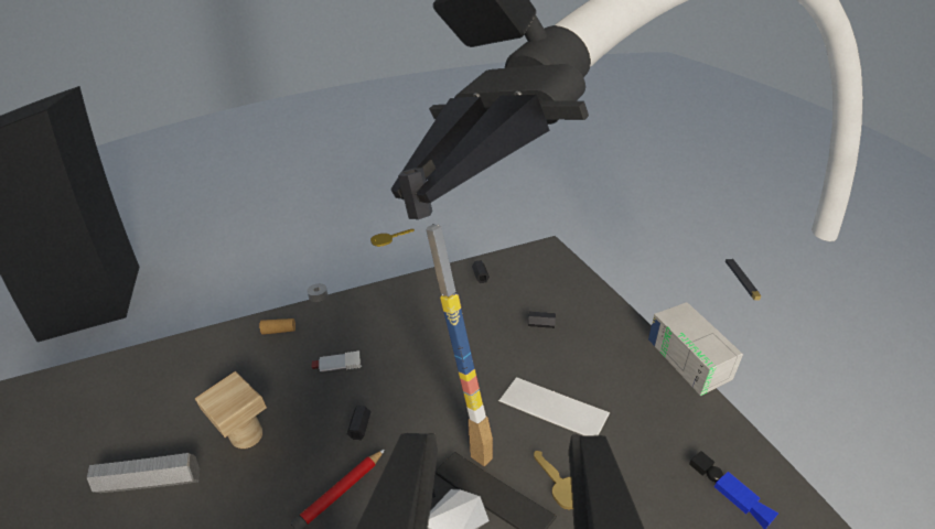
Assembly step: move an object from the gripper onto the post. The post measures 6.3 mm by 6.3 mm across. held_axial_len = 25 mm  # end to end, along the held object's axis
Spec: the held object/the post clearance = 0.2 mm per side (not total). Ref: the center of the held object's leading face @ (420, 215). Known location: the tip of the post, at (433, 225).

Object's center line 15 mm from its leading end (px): (414, 189)
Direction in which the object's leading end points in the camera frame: [0.19, 0.89, 0.41]
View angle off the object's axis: 72 deg
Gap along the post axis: 4.8 mm
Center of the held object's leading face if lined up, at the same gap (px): (431, 217)
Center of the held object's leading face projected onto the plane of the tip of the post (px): (422, 223)
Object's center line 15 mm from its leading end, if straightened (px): (414, 189)

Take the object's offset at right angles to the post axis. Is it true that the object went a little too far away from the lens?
Yes

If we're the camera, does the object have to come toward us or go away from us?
toward us

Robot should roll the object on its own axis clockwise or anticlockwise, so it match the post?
anticlockwise
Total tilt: 1 deg
